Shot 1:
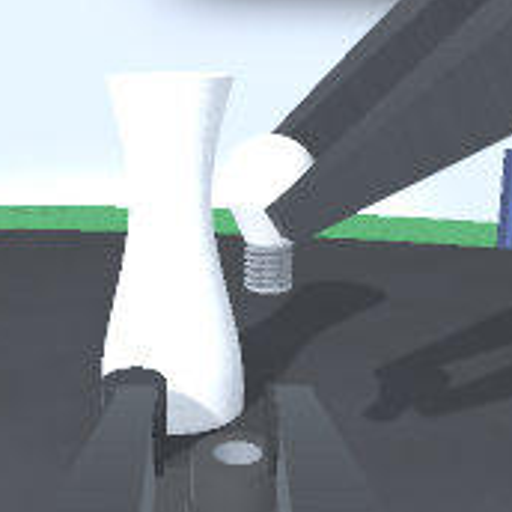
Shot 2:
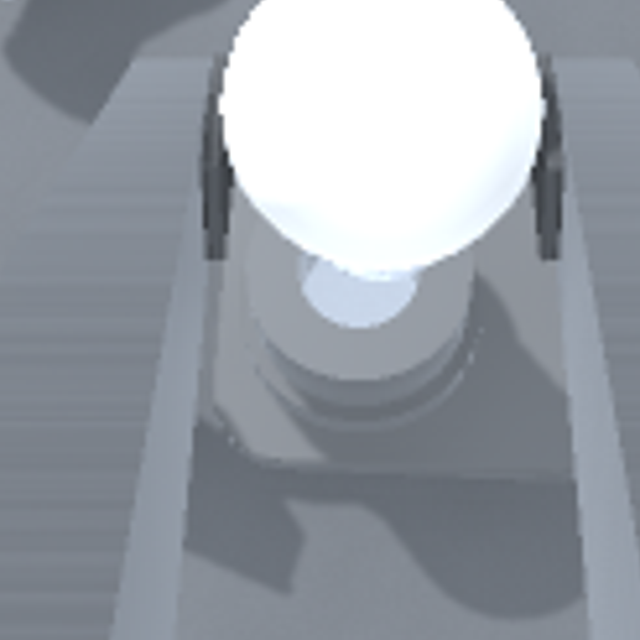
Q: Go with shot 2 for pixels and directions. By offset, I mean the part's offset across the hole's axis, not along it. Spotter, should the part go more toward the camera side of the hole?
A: No

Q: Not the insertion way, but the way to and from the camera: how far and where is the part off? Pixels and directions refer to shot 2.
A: 9.4 mm too close to the camera

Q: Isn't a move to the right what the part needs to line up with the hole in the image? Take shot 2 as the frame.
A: No

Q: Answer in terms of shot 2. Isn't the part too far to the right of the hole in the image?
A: Yes

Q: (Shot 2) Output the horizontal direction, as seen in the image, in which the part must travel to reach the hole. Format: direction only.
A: left
